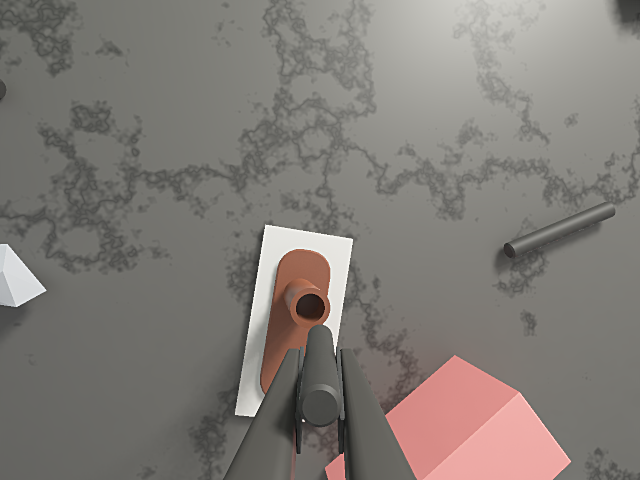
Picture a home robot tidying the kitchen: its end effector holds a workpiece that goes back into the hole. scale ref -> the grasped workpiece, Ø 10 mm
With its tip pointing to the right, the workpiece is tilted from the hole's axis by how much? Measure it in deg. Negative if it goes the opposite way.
8
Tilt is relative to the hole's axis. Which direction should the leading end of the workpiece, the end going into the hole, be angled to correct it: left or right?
left
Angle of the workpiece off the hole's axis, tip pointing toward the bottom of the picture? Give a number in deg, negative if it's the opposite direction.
0
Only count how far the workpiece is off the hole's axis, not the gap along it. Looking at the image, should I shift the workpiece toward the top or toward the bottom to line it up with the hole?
Shift it toward the top of the image.
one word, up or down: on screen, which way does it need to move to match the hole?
up
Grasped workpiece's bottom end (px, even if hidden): (319, 336)
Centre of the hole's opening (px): (310, 308)
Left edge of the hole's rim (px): (295, 308)
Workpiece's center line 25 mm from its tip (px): (319, 352)
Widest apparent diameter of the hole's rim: 29 px
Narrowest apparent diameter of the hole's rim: 29 px
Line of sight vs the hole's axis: 11 degrees
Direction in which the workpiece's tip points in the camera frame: [0.00, 0.01, 1.00]
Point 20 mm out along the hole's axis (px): (317, 316)
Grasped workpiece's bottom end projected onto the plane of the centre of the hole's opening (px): (316, 331)
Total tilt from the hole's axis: 8 degrees
